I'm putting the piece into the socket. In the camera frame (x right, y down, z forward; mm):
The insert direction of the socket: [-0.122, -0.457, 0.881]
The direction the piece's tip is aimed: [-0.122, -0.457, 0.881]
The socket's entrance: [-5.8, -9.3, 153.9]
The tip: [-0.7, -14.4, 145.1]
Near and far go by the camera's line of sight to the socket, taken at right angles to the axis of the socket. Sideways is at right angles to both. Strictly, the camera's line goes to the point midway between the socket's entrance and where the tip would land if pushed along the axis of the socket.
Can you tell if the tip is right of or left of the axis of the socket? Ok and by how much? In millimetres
Right, 6.2 mm
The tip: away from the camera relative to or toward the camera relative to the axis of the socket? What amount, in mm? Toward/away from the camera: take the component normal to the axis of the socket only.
Toward, 7.4 mm
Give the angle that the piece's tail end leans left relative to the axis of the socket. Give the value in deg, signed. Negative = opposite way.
0
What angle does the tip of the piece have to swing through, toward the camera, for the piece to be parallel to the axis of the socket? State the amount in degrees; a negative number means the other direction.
0
